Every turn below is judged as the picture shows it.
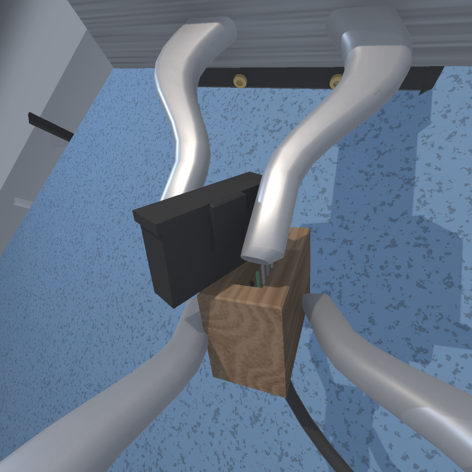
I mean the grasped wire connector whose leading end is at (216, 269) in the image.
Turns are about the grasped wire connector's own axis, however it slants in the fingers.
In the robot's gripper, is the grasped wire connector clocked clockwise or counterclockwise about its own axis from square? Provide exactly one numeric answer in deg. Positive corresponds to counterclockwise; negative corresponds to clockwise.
-24
